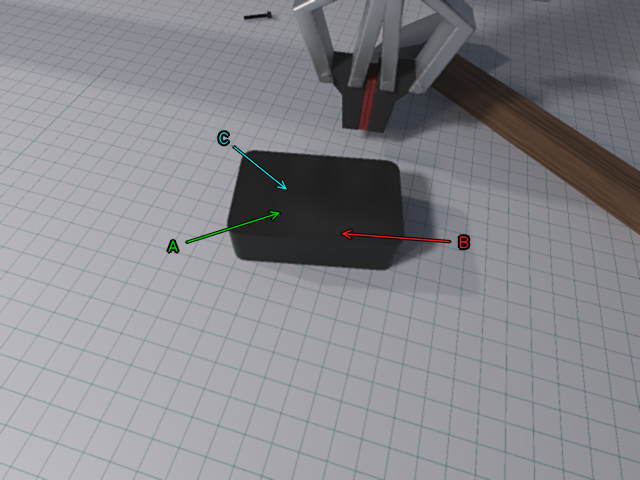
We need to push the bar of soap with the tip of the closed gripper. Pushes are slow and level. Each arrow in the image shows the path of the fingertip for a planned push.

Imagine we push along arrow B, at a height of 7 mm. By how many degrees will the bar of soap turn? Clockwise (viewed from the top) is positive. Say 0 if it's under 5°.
9
